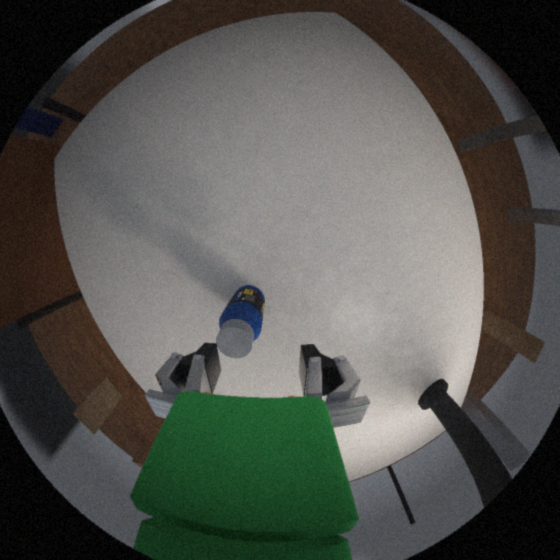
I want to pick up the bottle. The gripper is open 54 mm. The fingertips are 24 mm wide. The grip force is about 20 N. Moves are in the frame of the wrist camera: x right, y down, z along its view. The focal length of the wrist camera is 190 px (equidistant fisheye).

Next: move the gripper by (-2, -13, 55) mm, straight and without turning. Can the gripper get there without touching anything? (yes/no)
no
